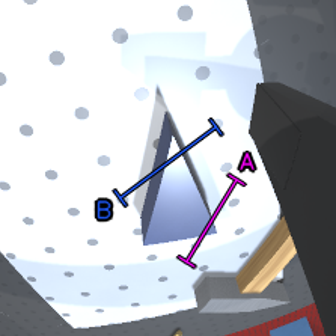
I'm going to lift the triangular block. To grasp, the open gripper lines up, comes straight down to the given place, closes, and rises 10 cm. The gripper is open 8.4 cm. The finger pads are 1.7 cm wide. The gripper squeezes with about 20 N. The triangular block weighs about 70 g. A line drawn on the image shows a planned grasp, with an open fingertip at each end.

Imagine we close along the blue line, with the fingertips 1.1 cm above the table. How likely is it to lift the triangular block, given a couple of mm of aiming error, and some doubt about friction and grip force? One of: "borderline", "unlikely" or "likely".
likely
